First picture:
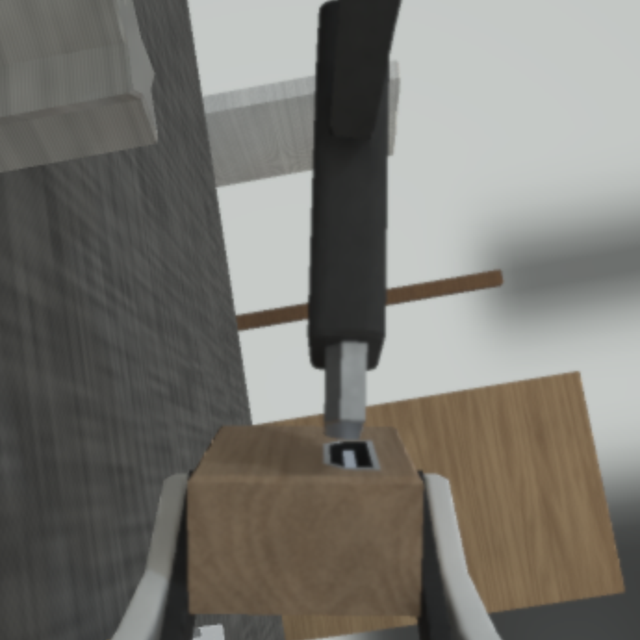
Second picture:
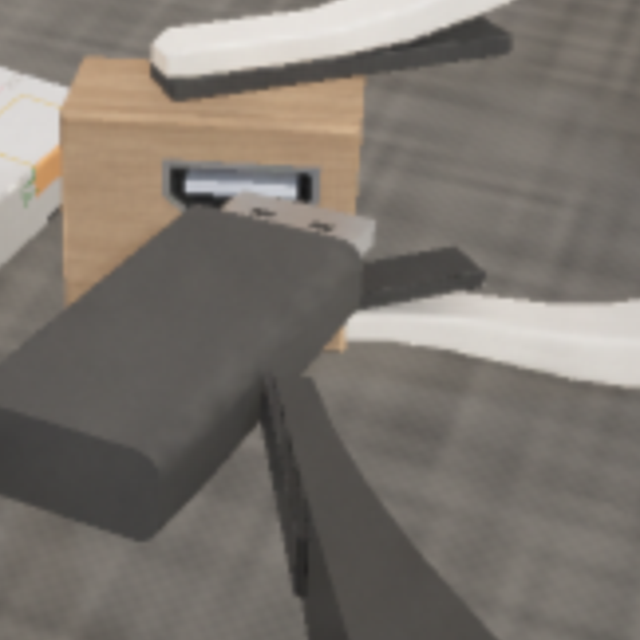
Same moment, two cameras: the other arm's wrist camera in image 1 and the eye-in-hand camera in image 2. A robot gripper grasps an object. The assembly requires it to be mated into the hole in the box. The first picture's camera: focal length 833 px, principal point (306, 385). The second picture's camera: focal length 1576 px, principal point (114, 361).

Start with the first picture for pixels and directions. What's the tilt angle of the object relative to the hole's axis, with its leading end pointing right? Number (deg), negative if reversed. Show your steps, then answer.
Leading end at (343, 431)
30 mm back along its center line: (348, 187)
If it were straight, that would be at (346, 163)
The difference has a component of 2.0 px right
At about 8.63 px/mm, that's 2.0 / 8.63 = 0.2 mm
Its tail end leans asin(0.2 / 30) = 0° that way
Final answer: 0
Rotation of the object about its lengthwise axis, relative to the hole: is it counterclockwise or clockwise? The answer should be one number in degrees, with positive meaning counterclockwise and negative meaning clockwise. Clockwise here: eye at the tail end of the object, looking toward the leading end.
-1
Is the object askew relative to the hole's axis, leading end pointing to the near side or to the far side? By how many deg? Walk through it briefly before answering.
If it were straight, the object would be seen about 79° from end-on
It's seen about 98° from end-on
Its tail end leans 98 - 79 = 19° to the far side, so its leading end points to the near side
Final answer: near side, 19°
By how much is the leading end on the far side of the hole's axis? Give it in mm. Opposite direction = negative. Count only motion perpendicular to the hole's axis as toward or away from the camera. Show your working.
The first picture: leading end at (343, 431), hole at (349, 454)
The second picture: leading end at (307, 224), hole at (240, 192)
Let g be the gap along the axis, d the offset away from the first picture's camera, and s the offset to the right in the first picture
s ≈ -0.8 mm
In the first picture it looks 2.6 mm out along the axis: 0.97 g + 0.22 d = 2.6
In the second picture it looks 7.2 mm across the axis (right is positive): -0.99 d - 0.12 s = 7.2
Solving: g = 4.3 mm, d = -7.2 mm
Final answer: -7.2
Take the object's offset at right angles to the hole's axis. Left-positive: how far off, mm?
0.8 mm
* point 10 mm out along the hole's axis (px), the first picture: (350, 374)
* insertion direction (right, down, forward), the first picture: [-0.01, 0.99, 0.14]
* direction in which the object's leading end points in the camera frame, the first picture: [-0.03, 0.98, -0.20]
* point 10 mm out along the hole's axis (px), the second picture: (230, 235)
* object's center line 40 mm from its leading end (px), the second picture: (113, 411)
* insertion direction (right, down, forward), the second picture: [0.16, -0.51, 0.84]
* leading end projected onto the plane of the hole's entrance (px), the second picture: (309, 205)
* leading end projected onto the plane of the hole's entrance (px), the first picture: (342, 467)
